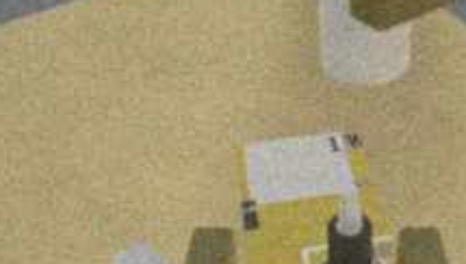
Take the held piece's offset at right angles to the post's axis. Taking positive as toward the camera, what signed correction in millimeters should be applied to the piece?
+2 mm

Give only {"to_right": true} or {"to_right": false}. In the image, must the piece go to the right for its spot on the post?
{"to_right": false}
